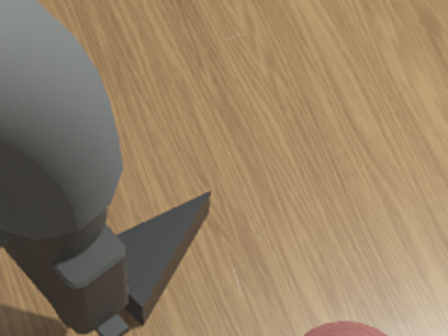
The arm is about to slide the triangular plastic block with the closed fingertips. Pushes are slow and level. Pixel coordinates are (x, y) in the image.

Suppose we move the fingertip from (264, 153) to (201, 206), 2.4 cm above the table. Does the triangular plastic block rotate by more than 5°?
No
